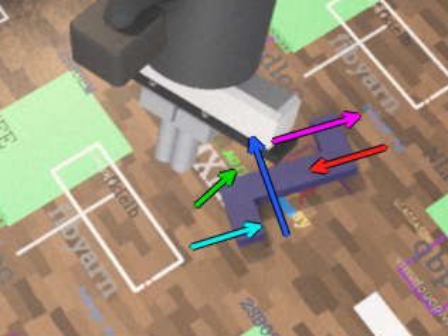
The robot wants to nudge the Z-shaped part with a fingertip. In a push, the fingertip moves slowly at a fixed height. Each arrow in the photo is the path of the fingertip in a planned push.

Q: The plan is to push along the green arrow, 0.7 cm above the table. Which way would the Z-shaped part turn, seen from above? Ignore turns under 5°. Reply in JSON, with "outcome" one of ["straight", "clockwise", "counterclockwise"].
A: {"outcome": "clockwise"}
